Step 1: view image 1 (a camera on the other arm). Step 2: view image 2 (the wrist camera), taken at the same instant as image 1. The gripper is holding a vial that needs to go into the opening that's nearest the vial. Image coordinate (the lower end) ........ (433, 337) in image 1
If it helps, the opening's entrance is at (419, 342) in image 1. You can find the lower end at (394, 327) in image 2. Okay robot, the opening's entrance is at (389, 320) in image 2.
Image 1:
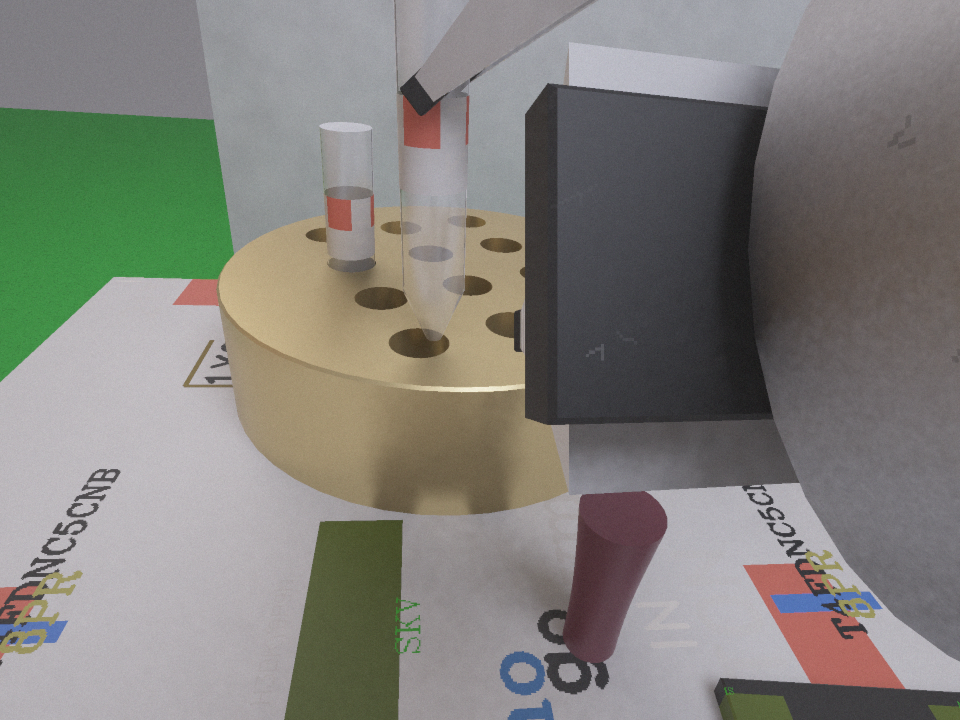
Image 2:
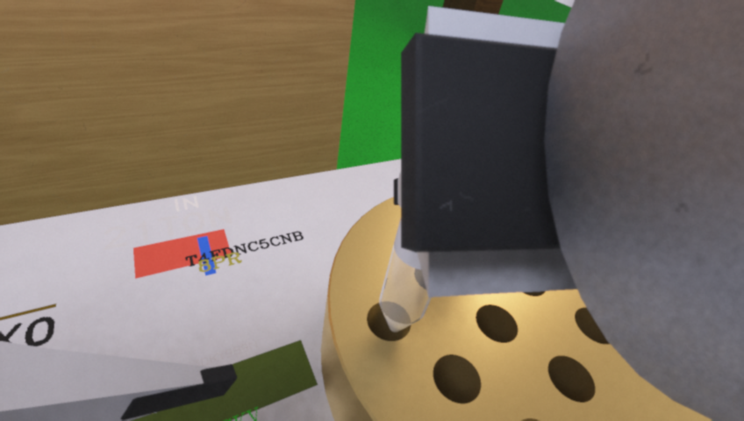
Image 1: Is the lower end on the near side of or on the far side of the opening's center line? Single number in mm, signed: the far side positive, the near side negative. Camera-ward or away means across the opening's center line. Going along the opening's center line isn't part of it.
0.1
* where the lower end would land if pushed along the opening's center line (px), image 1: (433, 342)
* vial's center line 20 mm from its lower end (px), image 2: (402, 304)
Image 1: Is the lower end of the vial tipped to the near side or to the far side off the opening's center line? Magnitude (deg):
1 degree to the near side
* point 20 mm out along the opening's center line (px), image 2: (396, 299)
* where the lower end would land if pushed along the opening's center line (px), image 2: (393, 329)
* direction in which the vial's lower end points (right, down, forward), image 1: [-0.04, 0.86, 0.50]
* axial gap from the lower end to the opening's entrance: 2.4 mm
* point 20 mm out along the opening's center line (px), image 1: (420, 297)
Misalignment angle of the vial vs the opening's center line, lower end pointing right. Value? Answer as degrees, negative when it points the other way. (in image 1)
2
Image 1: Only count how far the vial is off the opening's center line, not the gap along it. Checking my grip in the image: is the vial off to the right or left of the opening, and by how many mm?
Right, 5.8 mm
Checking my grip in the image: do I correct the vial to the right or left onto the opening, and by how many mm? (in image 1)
Left, 5.8 mm
